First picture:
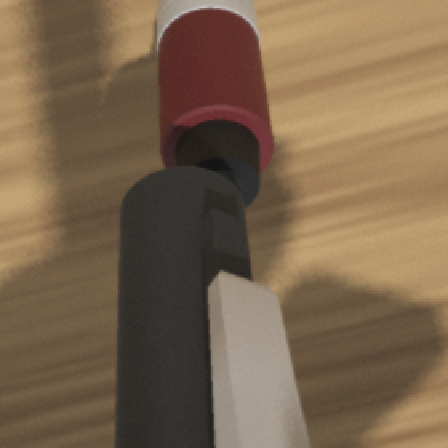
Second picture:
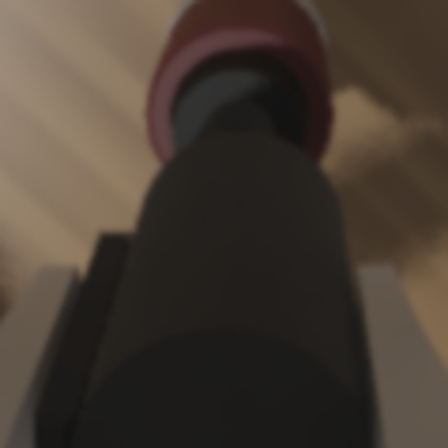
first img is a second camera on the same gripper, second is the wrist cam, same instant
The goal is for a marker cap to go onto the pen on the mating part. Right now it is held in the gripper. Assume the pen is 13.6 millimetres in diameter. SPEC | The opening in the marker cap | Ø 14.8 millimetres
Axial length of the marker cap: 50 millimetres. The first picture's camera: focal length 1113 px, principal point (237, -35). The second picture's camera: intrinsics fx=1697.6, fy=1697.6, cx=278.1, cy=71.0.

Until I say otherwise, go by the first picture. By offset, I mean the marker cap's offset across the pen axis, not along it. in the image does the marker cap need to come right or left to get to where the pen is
right
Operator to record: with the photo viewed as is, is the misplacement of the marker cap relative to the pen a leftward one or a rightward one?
Leftward
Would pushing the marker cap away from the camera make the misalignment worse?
No
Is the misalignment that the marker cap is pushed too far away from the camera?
No
